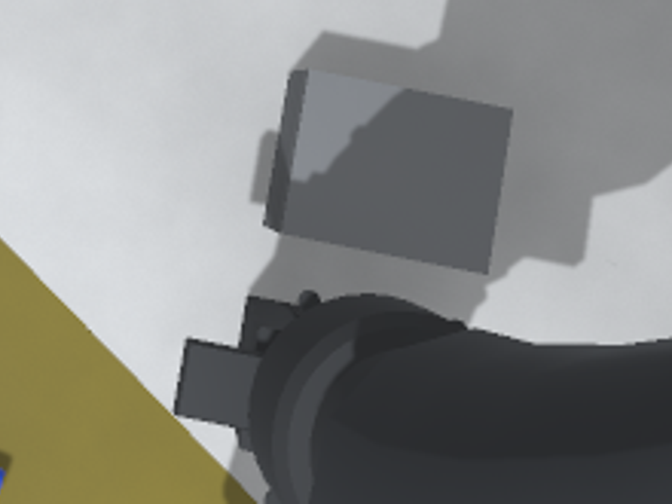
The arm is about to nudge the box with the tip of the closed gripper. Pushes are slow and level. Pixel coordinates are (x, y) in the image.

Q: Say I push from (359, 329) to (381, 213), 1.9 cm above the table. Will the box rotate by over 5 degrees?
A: No
